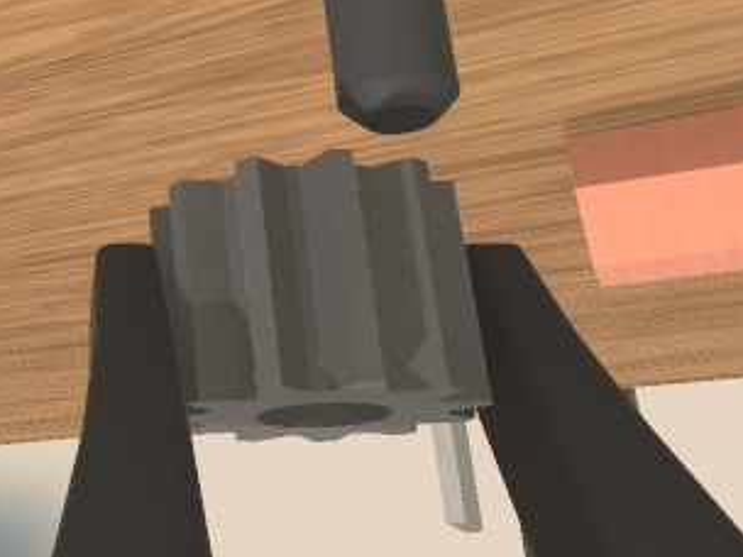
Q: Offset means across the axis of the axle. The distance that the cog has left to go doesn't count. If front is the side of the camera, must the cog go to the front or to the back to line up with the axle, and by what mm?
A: To the front, 2.2 mm.

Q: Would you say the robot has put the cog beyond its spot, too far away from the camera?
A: Yes

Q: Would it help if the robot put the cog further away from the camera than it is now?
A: No

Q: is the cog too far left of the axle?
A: yes
